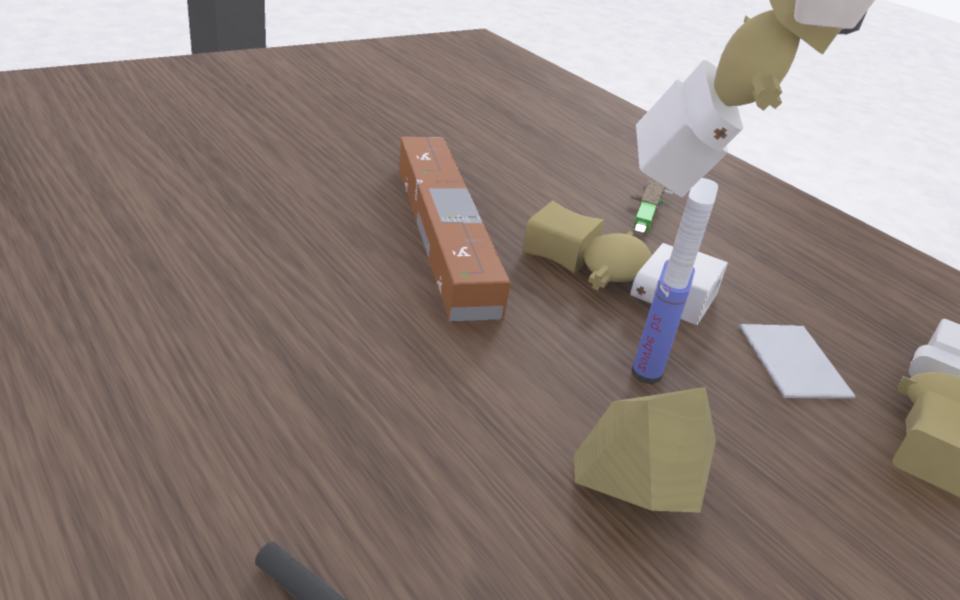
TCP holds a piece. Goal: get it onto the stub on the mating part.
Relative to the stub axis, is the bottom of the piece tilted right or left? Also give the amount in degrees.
Left, 27°
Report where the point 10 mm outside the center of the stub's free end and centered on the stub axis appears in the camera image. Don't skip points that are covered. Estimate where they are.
(711, 165)
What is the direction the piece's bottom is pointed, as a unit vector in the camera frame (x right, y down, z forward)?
[-0.53, 0.59, 0.60]
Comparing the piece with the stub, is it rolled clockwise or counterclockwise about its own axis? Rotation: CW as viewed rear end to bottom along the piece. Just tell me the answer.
Counterclockwise
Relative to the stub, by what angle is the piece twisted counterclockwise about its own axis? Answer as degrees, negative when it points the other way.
16
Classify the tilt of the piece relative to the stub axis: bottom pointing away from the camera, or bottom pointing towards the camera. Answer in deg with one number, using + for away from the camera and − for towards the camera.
1
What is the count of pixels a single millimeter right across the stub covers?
2.9
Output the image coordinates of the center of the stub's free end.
(703, 190)
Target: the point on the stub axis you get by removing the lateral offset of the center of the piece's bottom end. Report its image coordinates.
(709, 173)
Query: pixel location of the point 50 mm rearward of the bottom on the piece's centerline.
(763, 49)
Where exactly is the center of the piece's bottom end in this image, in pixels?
(658, 160)
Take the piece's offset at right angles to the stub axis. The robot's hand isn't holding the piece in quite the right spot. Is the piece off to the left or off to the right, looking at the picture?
It's off to the left.
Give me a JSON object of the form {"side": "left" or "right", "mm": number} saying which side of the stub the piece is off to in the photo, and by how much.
{"side": "left", "mm": 18.2}
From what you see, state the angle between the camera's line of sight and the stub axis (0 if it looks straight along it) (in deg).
67°
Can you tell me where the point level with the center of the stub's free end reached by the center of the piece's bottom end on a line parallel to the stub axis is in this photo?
(653, 177)
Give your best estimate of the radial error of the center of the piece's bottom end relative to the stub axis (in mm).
18.2 mm
